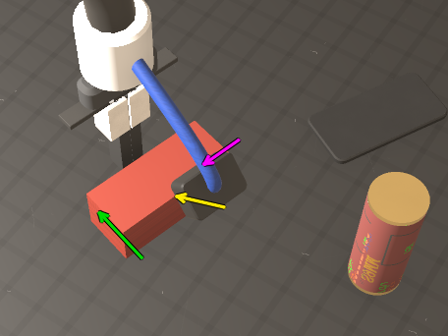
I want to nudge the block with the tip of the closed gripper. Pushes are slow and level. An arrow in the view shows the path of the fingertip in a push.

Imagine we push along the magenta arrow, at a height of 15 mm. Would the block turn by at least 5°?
No
